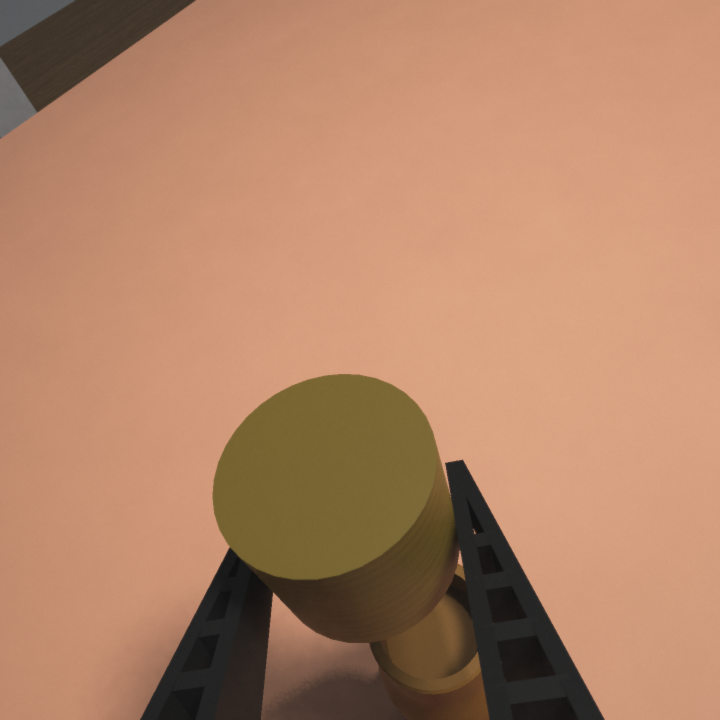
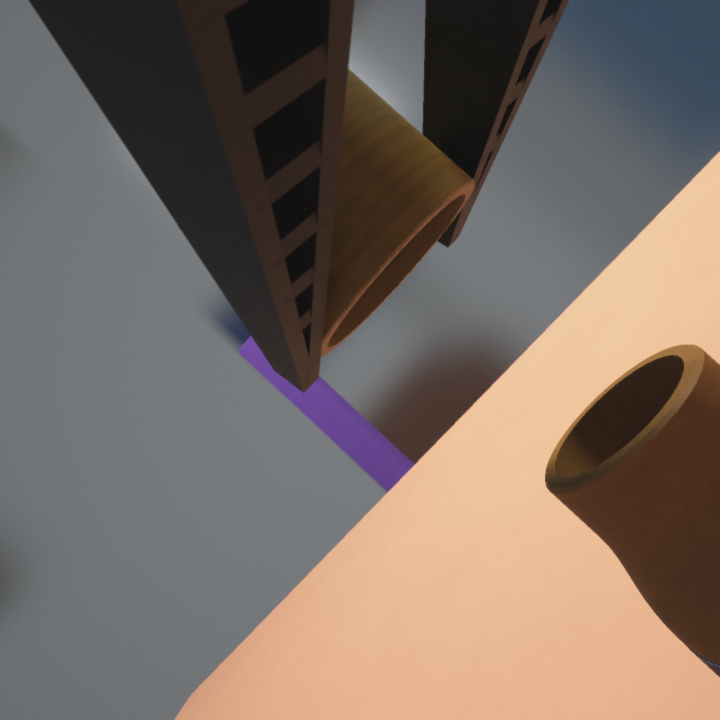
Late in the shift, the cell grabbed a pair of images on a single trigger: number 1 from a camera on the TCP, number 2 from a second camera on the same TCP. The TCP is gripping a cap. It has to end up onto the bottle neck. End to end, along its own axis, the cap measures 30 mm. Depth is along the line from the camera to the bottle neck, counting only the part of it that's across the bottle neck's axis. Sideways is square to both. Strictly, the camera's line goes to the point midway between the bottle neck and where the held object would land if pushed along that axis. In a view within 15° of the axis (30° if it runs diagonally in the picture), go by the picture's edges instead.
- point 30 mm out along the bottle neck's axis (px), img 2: (472, 286)
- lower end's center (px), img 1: (365, 543)
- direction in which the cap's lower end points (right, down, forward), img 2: [0.73, 0.68, -0.05]
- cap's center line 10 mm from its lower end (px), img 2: (350, 232)
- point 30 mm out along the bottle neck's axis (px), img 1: (407, 572)
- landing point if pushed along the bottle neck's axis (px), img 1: (403, 612)
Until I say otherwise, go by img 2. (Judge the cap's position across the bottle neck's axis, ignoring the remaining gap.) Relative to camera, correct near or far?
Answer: Far
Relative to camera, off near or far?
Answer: Near
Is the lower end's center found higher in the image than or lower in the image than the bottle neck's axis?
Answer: lower
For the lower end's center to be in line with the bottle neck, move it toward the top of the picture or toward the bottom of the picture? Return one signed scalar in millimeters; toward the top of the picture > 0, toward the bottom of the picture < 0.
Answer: 6.6
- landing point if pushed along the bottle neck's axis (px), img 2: (586, 446)
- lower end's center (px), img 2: (396, 273)
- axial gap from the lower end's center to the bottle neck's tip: 40.3 mm
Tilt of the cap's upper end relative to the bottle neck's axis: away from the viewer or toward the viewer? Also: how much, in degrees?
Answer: 0°
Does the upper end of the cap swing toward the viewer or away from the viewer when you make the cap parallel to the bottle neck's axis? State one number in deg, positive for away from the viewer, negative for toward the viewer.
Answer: 0
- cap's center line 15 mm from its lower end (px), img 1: (345, 508)
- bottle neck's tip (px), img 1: (430, 620)
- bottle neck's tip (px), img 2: (615, 415)
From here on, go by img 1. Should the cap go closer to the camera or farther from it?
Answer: Closer
